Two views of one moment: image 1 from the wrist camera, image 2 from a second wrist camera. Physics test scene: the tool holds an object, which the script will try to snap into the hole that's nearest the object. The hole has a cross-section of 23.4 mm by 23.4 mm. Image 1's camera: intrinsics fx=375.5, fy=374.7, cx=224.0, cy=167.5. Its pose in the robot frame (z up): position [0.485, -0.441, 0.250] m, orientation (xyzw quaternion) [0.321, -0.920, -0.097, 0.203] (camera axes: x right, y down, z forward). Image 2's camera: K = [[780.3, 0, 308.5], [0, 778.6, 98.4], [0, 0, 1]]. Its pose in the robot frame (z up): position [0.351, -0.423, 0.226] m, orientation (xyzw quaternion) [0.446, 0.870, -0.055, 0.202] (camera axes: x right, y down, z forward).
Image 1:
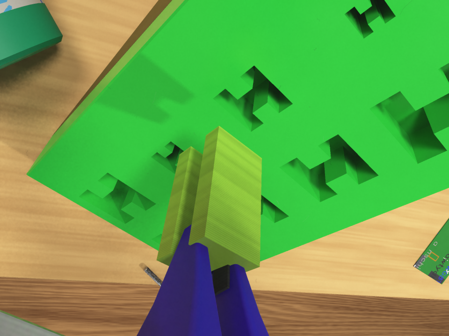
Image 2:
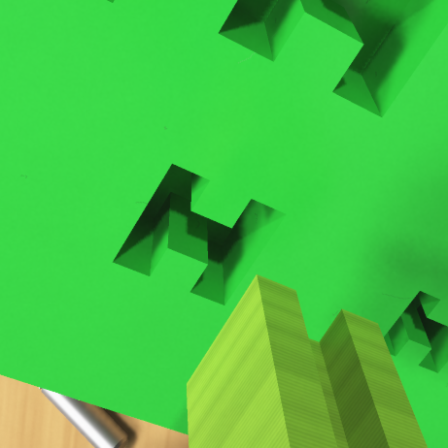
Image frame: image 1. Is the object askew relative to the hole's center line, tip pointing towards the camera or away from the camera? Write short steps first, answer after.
If it were straight, the object would be seen about 45° from end-on
It's seen about 47° from end-on
Its rear end leans 47 - 45 = 2° away from the camera, so its tip points towards the camera
Answer: towards

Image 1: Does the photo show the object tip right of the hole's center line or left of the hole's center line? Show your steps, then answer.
Tip at (220,156), hole at (252,101)
Gap along the axis ≈ 23.1 mm
Pushed straight in, it lands at (227,120)
Its miss has a component of 21.6 px left
Scale that way ≈ 2.35 px/mm
Offset = 21.6 / 2.35 = 9.2 mm
Answer: left

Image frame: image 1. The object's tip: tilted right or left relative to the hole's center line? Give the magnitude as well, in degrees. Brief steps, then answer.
Tip at (220,156)
30 mm back along its center line: (212,220)
If it were straight, that would be at (208,217)
The difference has a component of 4.8 px right
At about 2.94 px/mm, that's 4.8 / 2.94 = 1.6 mm
Its rear end leans asin(1.6 / 30) = 3° that way, so its tip points left
Answer: 3° left

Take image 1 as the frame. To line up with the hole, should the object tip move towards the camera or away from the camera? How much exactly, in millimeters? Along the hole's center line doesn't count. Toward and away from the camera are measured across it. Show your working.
Image 1: tip at (220,156), hole at (252,101)
Image 2: tip at (282,353), hole at (199,238)
Let g be the gap along the axis, d the offset away from image 1's camera, and s the offset to the right in image 1
s ≈ -9.2 mm
In image 1 it looks 22.8 mm out along the axis: 0.58 g + 0.81 d + 0.04 s = 22.8
In image 2 it looks 13.3 mm across the axis (right is positive): 0.99 d - 0.17 s = 13.3
Solving: g = 23.4 mm, d = 11.9 mm
Answer: 11.9 mm towards
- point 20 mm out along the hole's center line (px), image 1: (248,132)
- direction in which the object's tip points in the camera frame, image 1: [0.08, -0.75, 0.66]
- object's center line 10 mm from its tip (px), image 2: (292,397)
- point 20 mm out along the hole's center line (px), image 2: (200,310)
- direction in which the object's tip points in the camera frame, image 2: [-0.17, -0.37, 0.91]
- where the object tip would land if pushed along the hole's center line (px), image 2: (270,266)

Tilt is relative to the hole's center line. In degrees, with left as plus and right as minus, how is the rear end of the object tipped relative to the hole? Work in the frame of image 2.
-2°

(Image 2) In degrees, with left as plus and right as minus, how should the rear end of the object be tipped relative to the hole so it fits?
+2°
